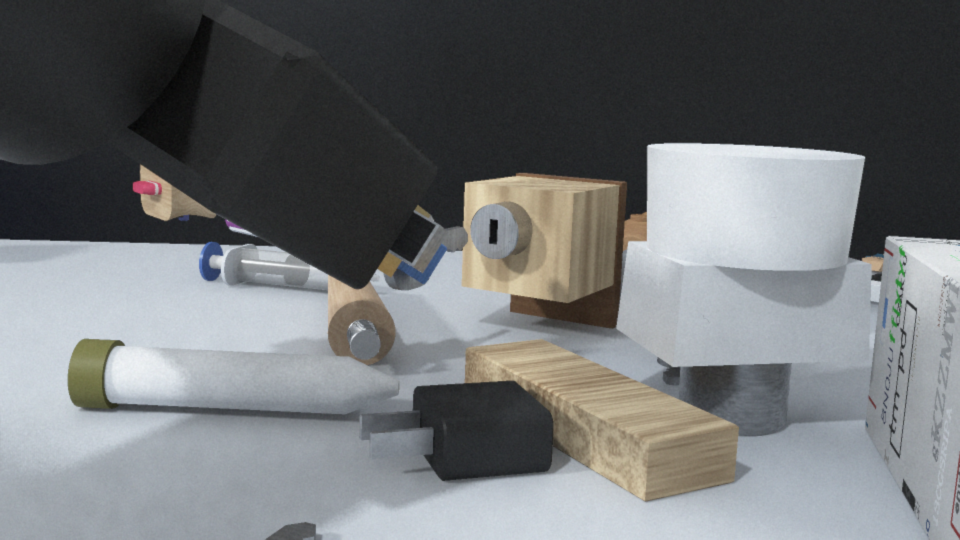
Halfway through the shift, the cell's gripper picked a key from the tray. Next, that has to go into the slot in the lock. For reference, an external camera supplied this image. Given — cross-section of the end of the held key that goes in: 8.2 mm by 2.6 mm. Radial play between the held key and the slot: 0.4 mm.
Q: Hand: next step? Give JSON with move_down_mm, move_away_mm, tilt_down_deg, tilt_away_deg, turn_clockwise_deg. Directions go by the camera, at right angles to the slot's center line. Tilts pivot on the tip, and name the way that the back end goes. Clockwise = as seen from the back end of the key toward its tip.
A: {"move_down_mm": 0.1, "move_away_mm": 0.1, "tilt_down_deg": 0, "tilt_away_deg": 0, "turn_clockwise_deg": 0}

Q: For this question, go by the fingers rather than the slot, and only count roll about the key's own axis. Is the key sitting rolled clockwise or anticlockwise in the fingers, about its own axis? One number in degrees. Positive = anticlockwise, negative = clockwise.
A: 20.3

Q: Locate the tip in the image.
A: (464, 237)

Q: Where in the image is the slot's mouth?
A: (493, 231)

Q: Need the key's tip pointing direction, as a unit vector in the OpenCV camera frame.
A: [0.50, -0.14, 0.86]

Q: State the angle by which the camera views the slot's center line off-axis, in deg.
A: 30.2°

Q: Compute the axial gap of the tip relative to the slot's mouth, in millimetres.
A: 19.8 mm
